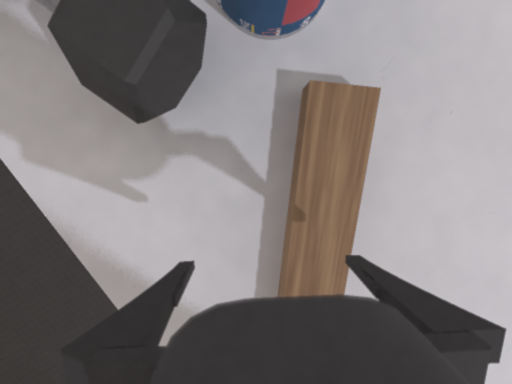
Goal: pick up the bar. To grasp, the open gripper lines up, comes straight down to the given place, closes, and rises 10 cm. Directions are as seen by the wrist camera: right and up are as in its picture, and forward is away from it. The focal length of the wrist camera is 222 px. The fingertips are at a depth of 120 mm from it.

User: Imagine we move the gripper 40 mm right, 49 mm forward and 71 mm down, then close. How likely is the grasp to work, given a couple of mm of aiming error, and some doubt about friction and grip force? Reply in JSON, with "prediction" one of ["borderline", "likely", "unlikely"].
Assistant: {"prediction": "unlikely"}
